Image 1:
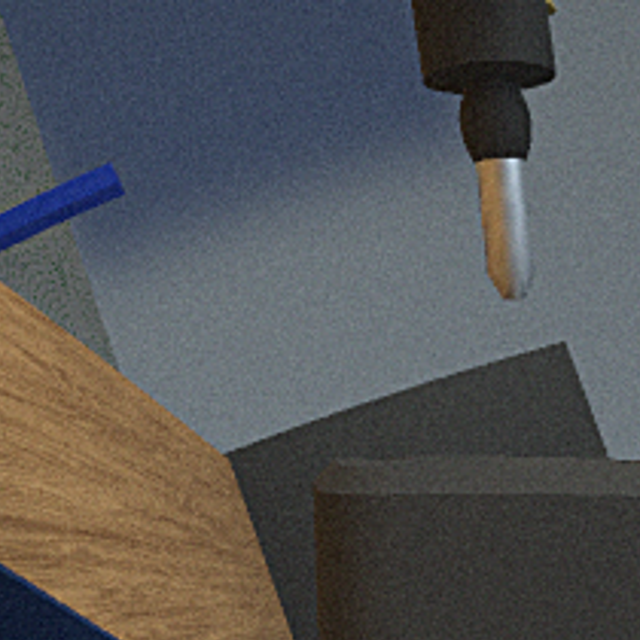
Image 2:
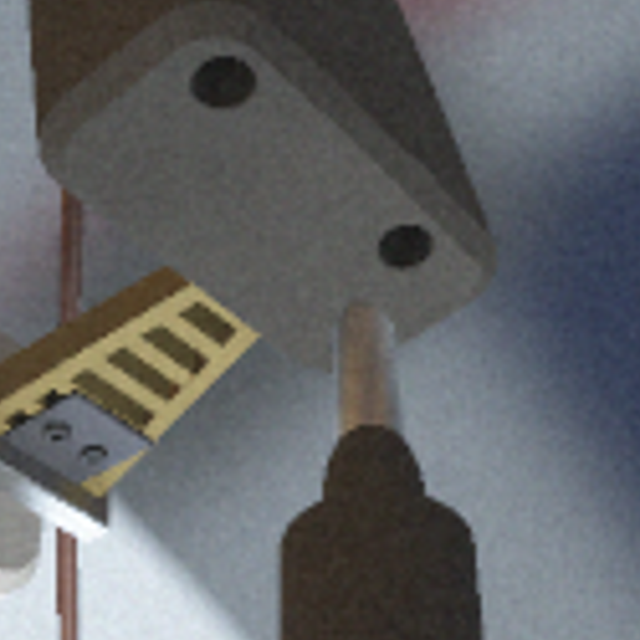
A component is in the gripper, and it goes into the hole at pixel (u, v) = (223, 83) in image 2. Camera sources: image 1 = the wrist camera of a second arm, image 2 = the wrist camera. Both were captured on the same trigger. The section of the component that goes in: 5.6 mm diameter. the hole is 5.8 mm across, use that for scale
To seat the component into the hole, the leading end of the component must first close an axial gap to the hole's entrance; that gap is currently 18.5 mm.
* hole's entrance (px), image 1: (383, 458)
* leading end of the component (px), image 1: (514, 300)
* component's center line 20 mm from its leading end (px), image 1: (496, 132)
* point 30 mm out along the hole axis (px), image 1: (375, 201)
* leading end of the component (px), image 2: (360, 308)
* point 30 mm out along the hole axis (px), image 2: (274, 306)
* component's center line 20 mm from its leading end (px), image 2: (373, 483)
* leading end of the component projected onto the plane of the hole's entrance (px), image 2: (324, 178)
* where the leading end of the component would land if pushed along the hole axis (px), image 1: (516, 458)

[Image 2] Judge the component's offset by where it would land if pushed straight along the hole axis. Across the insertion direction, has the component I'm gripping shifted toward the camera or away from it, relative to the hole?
It has shifted away from the camera.

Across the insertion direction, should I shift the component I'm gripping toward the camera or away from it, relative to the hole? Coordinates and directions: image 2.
I should shift it toward the camera.

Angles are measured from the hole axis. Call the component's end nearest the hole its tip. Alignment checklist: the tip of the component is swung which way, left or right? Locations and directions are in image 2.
right
